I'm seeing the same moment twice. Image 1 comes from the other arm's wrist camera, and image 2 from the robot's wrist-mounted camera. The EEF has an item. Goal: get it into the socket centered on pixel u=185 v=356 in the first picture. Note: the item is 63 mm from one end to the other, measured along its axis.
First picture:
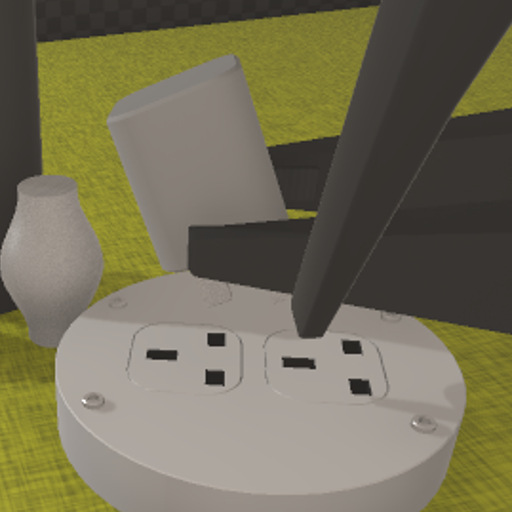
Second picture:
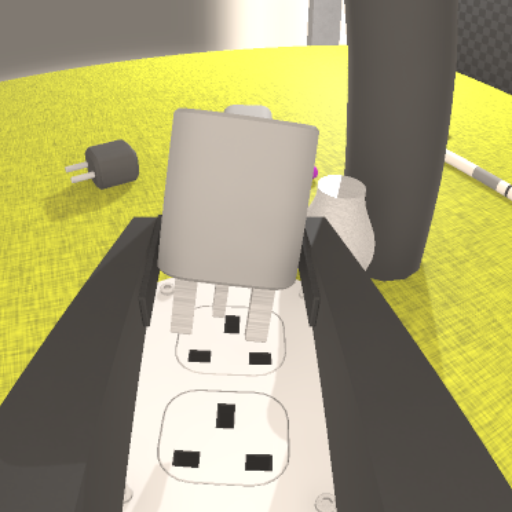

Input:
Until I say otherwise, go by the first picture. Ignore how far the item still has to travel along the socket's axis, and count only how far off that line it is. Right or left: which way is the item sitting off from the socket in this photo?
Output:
right

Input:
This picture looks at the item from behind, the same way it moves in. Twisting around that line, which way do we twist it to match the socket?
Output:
Clockwise.

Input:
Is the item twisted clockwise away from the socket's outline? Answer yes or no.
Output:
No

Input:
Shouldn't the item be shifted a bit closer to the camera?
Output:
No

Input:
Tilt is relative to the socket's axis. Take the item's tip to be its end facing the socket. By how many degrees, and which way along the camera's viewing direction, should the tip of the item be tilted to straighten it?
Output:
6.5° away from the camera

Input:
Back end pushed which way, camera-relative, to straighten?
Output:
Toward the camera.

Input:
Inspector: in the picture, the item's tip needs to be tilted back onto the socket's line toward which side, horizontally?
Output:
Left
